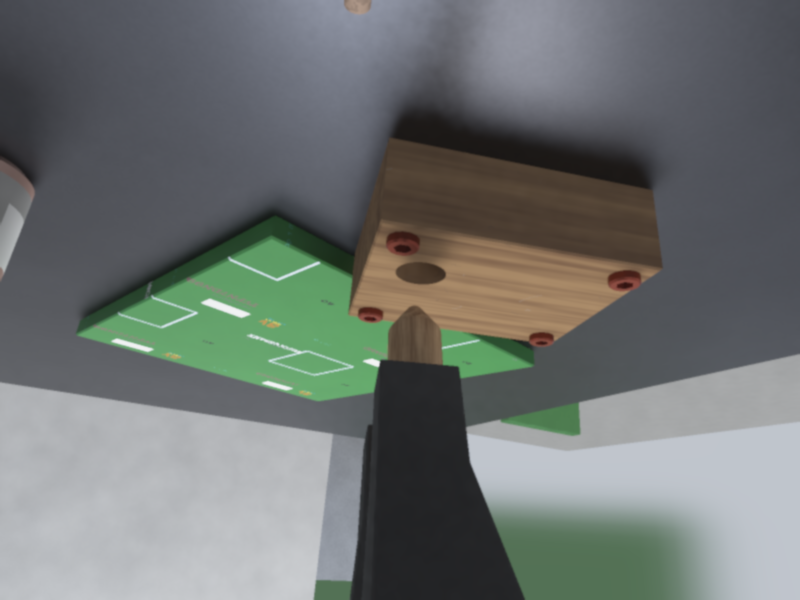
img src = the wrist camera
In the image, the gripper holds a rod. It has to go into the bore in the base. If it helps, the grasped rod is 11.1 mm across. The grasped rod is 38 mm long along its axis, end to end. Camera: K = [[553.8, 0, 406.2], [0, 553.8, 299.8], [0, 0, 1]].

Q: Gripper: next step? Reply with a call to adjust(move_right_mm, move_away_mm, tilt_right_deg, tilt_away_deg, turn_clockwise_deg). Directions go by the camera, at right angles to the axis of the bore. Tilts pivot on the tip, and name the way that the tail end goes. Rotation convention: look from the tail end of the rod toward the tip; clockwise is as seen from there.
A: adjust(0.9, -0.1, -3, 20, 0)
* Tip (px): x=414, y=310
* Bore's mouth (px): x=420, y=273
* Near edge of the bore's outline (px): x=421, y=262
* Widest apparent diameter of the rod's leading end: 15 px
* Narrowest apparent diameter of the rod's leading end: 10 px
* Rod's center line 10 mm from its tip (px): x=414, y=346
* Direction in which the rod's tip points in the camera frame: [0.00, -0.73, 0.69]
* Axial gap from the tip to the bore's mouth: 8.9 mm
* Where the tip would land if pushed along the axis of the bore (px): x=416, y=273
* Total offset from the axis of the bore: 0.9 mm
